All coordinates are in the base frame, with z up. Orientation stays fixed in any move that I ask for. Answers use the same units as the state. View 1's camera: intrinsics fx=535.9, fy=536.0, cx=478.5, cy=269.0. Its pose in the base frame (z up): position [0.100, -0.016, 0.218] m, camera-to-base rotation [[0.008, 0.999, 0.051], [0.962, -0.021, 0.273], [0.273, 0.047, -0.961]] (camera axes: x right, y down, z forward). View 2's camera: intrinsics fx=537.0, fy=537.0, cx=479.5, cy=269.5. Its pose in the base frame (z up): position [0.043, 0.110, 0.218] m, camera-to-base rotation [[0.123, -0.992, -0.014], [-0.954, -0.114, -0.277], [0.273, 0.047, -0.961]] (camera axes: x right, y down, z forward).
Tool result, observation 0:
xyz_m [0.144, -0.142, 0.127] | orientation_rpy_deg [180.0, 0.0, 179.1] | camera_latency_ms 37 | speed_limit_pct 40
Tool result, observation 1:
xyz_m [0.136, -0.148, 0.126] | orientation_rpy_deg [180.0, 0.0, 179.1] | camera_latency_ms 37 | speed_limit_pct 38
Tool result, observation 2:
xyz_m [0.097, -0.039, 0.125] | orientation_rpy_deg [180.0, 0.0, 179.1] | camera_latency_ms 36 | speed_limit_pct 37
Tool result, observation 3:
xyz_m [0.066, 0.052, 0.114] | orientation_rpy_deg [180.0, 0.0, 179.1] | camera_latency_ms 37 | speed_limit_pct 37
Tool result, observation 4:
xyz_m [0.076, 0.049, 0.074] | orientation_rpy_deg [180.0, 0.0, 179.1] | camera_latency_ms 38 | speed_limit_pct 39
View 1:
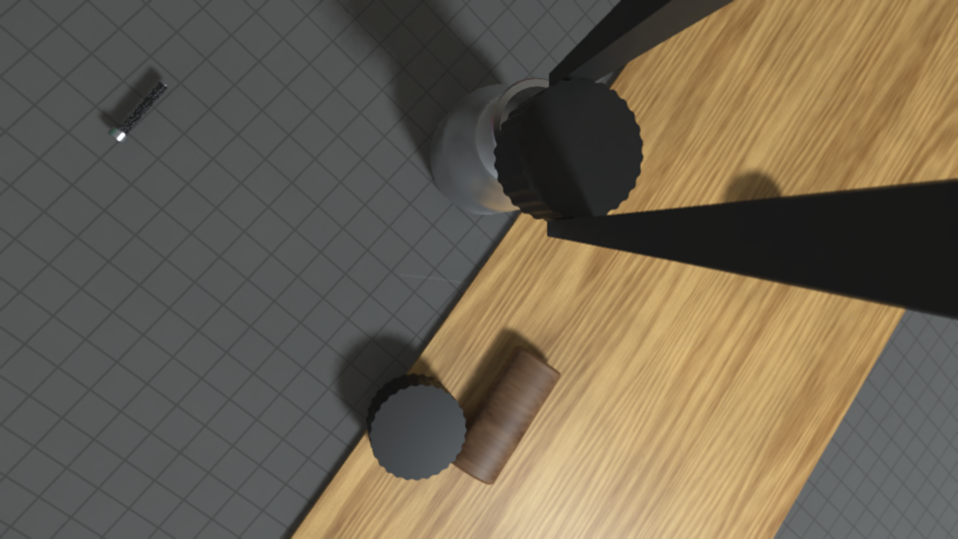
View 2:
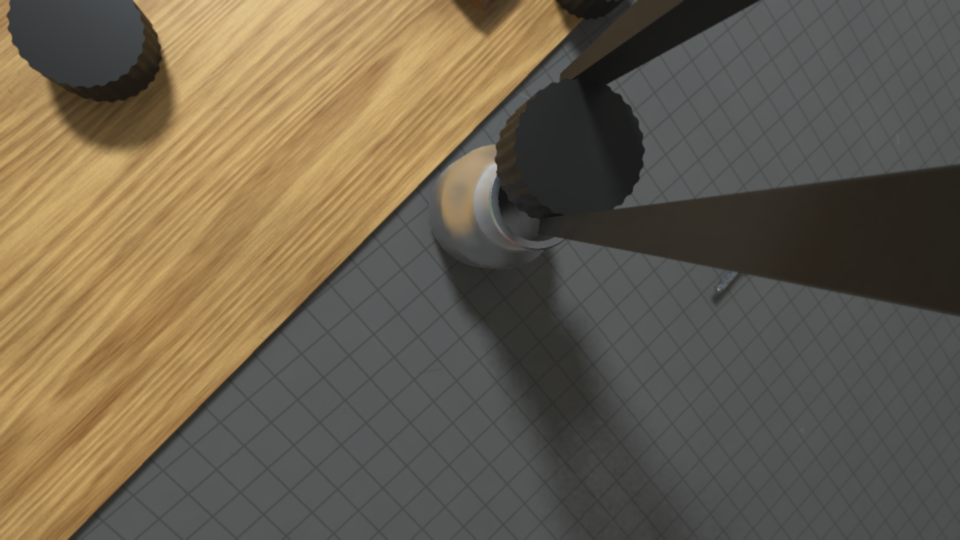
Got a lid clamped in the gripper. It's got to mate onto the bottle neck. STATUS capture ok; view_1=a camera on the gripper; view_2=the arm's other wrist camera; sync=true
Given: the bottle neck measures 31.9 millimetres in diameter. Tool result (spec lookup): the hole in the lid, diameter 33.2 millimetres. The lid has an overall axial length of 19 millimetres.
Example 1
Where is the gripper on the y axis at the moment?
0.049 m
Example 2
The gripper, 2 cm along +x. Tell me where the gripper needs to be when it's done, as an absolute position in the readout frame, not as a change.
[0.096, 0.049, 0.074]
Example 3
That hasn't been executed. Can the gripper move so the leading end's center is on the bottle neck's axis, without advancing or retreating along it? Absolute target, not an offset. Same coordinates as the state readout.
[0.065, 0.049, 0.074]
